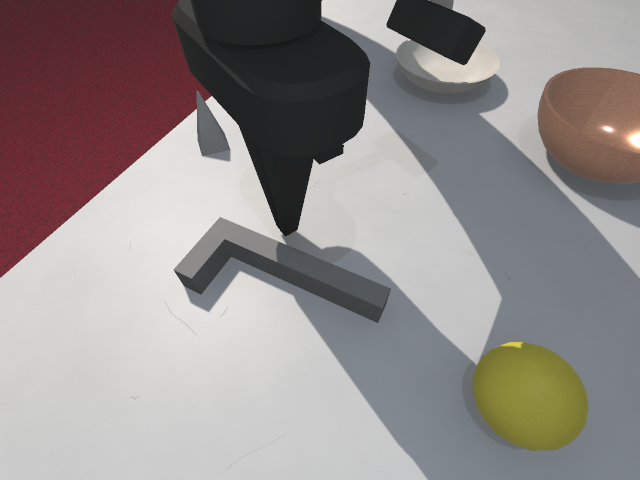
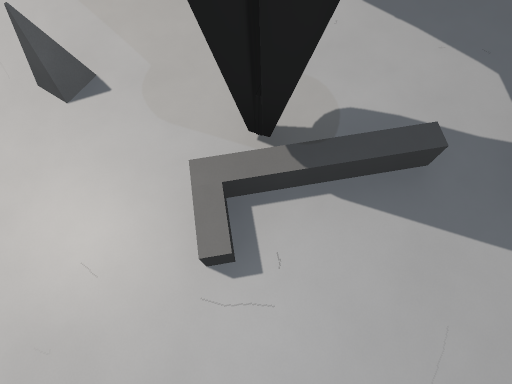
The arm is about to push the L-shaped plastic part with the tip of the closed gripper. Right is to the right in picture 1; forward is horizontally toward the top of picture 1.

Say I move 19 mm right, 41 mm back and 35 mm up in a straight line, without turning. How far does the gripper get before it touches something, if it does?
All the way
